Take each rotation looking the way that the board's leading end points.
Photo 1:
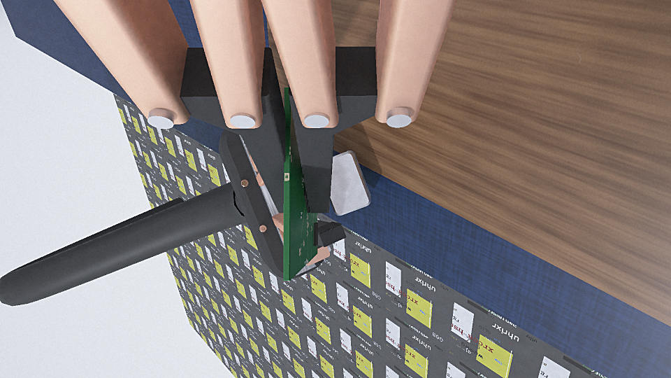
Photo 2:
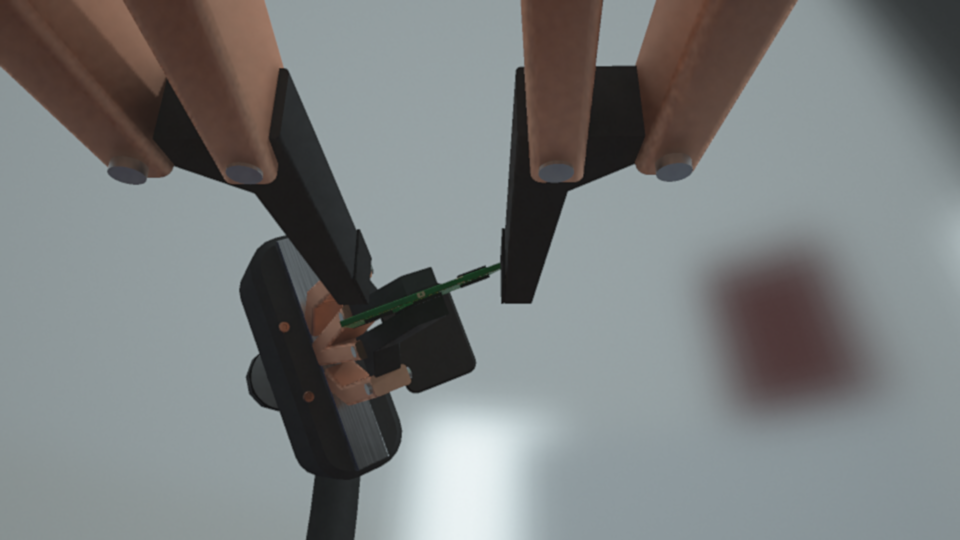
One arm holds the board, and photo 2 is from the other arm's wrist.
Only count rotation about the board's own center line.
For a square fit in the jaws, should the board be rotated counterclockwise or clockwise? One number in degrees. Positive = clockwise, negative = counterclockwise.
0
